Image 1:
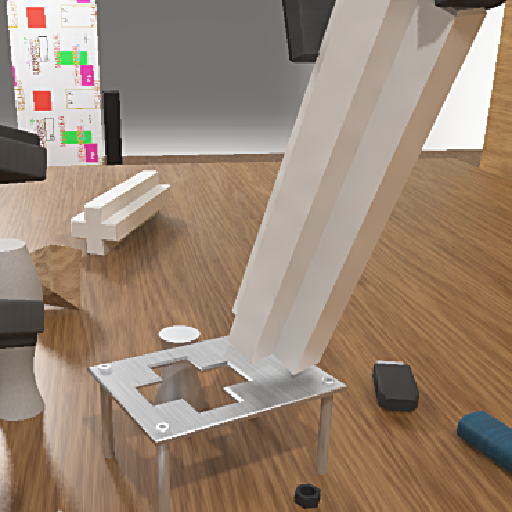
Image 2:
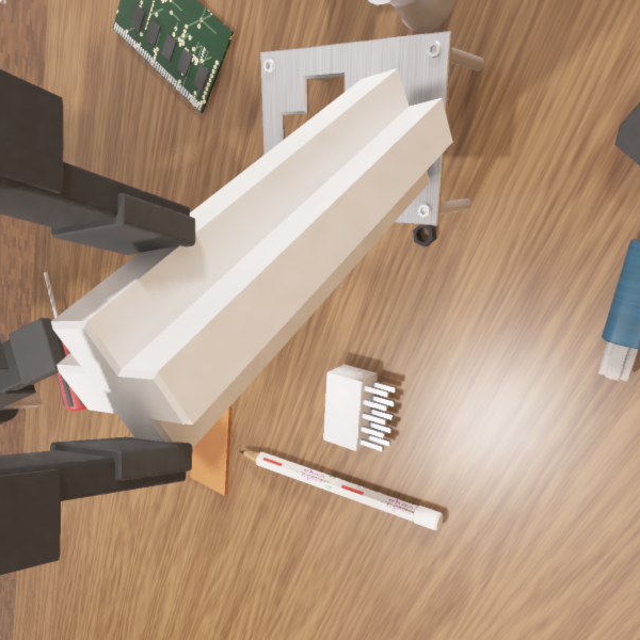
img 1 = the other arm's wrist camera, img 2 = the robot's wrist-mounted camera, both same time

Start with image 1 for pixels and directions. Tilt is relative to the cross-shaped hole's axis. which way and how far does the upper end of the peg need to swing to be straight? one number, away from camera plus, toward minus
+20°

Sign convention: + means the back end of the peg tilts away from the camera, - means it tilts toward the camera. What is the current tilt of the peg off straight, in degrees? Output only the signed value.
-20

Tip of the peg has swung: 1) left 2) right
1

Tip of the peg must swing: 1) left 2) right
2
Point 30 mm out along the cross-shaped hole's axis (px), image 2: (280, 134)
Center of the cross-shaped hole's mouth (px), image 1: (192, 382)
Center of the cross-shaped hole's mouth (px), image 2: (323, 136)
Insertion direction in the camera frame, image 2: [0.56, -0.31, 0.77]

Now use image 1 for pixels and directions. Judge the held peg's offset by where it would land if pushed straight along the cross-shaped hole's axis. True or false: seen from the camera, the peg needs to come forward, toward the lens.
True

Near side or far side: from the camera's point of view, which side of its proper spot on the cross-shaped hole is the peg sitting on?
Far side
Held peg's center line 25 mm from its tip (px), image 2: (367, 160)
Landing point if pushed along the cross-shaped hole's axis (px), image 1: (272, 360)
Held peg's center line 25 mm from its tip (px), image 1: (290, 296)
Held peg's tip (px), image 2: (398, 130)
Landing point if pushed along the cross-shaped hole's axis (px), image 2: (411, 131)

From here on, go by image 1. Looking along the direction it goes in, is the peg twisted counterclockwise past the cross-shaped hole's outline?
Yes.

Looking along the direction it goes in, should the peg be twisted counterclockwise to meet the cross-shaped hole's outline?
No.

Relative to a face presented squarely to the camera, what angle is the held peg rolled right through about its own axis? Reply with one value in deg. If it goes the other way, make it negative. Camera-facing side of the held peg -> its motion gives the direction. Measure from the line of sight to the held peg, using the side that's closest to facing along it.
-33
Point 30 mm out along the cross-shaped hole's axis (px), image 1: (192, 315)
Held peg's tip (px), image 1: (273, 338)
